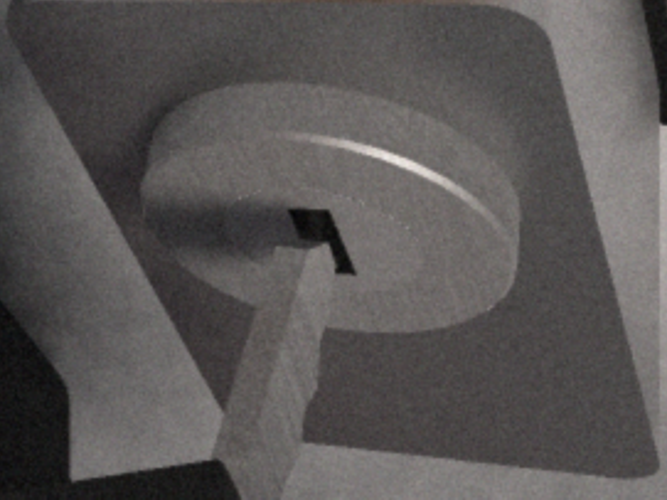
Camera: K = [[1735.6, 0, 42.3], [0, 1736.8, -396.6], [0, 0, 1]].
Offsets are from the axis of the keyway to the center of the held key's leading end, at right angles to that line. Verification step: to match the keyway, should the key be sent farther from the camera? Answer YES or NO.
YES
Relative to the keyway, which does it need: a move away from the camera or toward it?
away
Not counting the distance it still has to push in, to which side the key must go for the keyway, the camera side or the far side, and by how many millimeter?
To the far side, 1 mm.
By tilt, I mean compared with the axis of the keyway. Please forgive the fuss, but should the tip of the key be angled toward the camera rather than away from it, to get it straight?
Yes
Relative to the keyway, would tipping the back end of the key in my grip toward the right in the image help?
Yes
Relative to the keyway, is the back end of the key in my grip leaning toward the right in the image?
No
